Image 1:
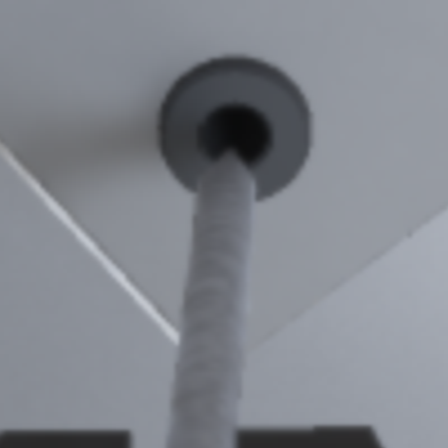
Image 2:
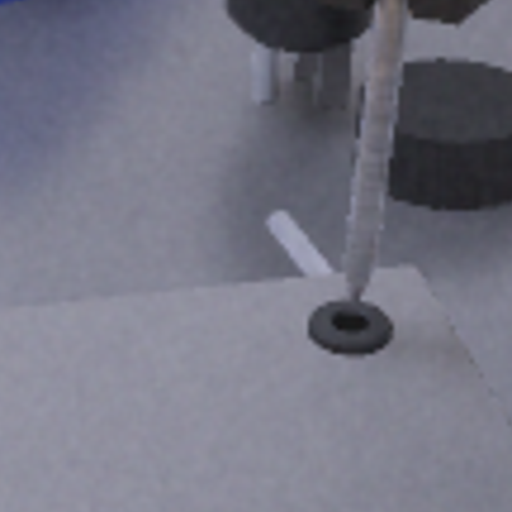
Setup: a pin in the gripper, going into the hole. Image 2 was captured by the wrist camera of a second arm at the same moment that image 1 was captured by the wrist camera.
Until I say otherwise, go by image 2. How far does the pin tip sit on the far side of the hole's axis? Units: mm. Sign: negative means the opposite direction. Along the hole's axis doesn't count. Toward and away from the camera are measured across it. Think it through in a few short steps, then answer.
Image 2: tip at (354,305), hole at (350,320)
Image 1: tip at (230,152), hole at (235,137)
Let g be the gap along the axis, d the offset away from image 2's camera, and s the offset to the right in image 2
s ≈ 0.3 mm
In image 2 it looks 1.8 mm out along the axis: 0.84 g + 0.55 d = 1.8
In image 1 it looks 0.9 mm out along the axis: 0.41 g + 0.86 d + 0.3 s = 0.9
Solving: g = 2.2 mm, d = -0.1 mm
Answer: -0.1
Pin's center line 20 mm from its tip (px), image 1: (215,305)
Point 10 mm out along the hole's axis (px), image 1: (236,205)
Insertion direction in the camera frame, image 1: [0.03, -0.31, 0.95]
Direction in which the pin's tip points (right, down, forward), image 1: [0.08, -0.32, 0.94]
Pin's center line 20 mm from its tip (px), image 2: (373,156)
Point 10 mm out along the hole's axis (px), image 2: (355,247)
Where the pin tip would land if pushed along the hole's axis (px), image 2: (353,320)
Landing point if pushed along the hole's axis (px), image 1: (230,138)
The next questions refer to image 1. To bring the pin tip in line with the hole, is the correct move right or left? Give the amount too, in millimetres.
0.3 mm right
